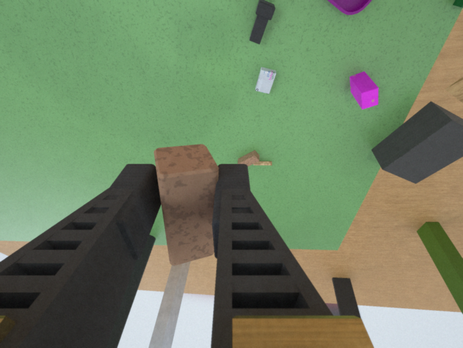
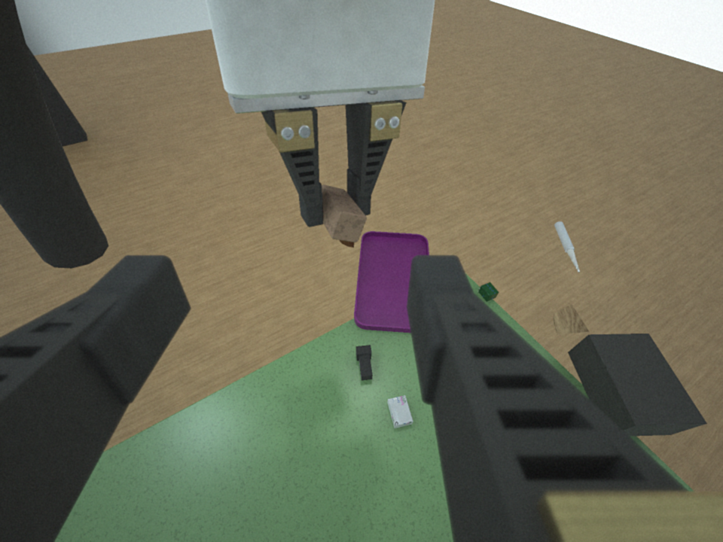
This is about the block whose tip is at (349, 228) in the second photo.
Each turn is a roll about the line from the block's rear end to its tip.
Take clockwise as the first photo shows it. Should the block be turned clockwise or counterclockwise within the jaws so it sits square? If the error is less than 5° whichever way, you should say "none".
clockwise
